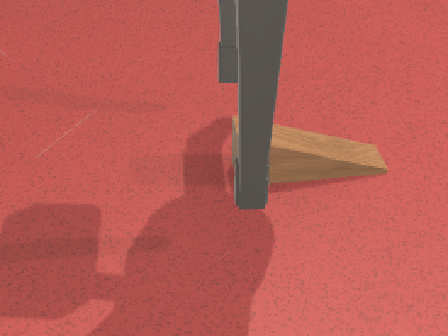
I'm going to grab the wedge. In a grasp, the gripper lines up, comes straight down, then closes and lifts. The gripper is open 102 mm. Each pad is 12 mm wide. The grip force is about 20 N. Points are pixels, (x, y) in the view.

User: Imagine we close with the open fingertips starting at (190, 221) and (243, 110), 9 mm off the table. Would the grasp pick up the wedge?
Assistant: No.
